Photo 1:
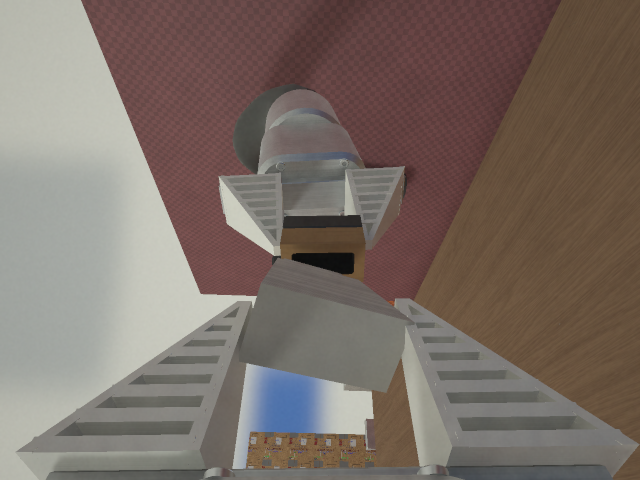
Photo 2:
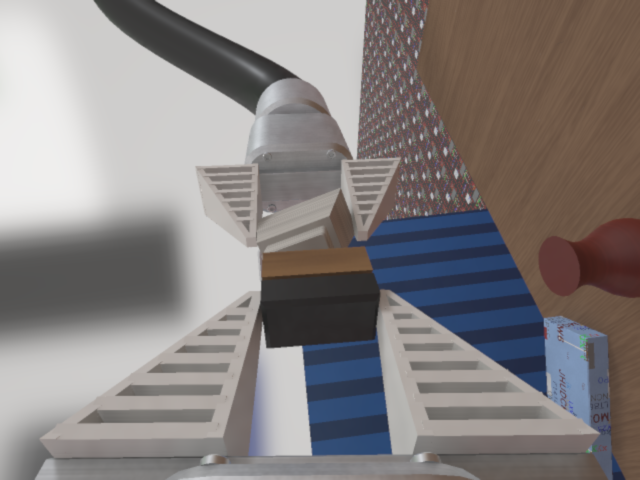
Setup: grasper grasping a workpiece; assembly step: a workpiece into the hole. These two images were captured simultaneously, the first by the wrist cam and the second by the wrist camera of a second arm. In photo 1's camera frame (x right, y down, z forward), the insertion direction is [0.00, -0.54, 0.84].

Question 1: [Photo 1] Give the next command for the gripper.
Tilt the workpiece's tail end 7 deg left and 18 deg away from the camera, pivoting on its tip. Turn it 21 deg counterclockwise, as seen from its tail end. Shift the workpiece 5.5 mm right and 0.5 mm toward the camera. Then push it straight in.
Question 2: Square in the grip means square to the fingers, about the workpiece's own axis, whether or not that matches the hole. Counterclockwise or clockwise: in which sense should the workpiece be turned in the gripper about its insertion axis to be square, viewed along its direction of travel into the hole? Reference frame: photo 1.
Counterclockwise
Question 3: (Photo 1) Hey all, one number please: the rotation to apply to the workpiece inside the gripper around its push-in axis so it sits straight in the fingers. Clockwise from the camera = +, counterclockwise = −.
-19°
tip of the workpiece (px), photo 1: [308, 278]
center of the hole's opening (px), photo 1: [323, 263]
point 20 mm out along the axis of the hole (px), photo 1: [323, 297]
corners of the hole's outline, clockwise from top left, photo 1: [291, 253], [354, 252], [353, 274], [292, 275]
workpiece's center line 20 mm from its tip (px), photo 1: [315, 299]
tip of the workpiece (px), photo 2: [297, 257]
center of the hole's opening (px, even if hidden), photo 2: [314, 272]
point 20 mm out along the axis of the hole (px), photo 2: [310, 239]
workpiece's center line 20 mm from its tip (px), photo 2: [302, 241]
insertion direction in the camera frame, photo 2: [0.10, 0.56, -0.82]
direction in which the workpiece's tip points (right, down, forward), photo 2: [-0.04, 0.28, -0.96]
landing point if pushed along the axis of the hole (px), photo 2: [298, 272]
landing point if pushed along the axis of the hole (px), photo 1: [309, 264]
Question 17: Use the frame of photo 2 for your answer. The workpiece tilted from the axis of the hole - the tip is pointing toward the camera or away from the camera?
toward
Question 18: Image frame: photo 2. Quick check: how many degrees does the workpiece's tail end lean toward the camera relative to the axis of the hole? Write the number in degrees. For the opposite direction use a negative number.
-18
